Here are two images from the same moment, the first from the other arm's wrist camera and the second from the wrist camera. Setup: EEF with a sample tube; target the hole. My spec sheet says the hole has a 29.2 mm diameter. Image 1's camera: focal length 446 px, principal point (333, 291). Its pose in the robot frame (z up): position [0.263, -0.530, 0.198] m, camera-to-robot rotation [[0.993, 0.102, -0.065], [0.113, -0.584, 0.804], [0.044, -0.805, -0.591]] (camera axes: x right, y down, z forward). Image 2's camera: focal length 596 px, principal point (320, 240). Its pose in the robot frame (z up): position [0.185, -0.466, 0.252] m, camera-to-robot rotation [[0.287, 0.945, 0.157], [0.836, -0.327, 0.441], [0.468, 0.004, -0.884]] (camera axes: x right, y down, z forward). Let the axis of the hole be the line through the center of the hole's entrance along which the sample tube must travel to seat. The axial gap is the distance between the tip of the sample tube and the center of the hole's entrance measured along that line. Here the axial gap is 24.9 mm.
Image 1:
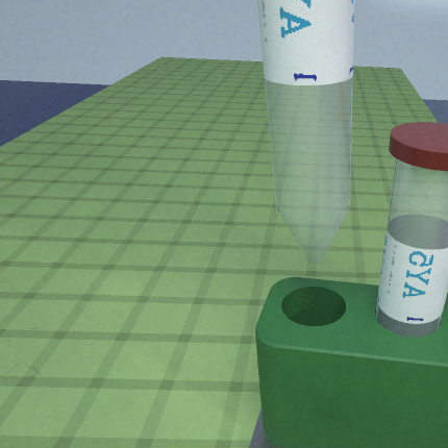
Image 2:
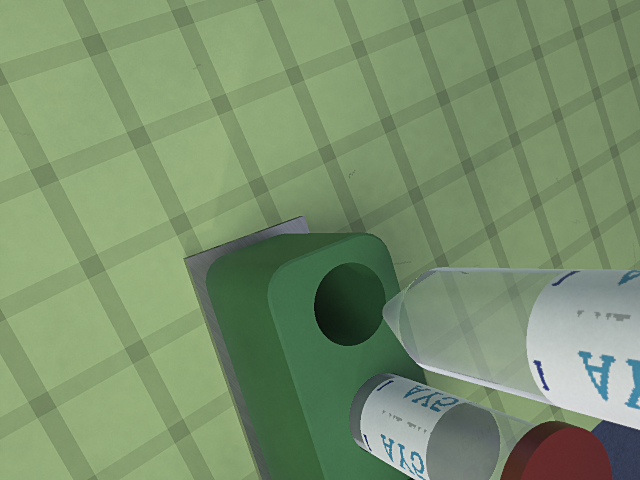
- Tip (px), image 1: (315, 258)
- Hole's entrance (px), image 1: (313, 305)
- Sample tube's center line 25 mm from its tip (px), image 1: (313, 204)
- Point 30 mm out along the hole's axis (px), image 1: (315, 248)
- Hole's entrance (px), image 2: (351, 304)
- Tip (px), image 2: (392, 312)
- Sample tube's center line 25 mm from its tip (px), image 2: (441, 319)
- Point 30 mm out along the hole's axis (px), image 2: (401, 314)
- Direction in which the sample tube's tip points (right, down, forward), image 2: [-0.43, 0.03, 0.90]
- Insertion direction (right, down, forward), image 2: [-0.47, 0.00, 0.88]
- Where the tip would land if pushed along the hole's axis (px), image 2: (351, 304)
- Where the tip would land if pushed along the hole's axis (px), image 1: (314, 305)
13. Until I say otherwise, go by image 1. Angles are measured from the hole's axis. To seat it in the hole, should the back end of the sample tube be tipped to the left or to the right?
right
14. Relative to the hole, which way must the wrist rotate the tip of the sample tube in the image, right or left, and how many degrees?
Left, 3 degrees
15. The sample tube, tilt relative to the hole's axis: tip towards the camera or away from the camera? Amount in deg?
1 degree away
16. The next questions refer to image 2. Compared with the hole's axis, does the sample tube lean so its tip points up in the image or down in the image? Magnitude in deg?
1 degree down
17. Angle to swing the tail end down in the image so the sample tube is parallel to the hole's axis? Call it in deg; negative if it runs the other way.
1
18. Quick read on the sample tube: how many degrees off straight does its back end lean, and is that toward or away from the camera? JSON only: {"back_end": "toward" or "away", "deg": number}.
{"back_end": "toward", "deg": 3}
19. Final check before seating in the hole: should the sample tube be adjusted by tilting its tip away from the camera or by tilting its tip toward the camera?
It should be adjusted by tilting its tip 3° toward the camera.
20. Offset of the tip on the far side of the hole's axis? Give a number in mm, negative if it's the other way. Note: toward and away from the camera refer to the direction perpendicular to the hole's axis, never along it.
0.1
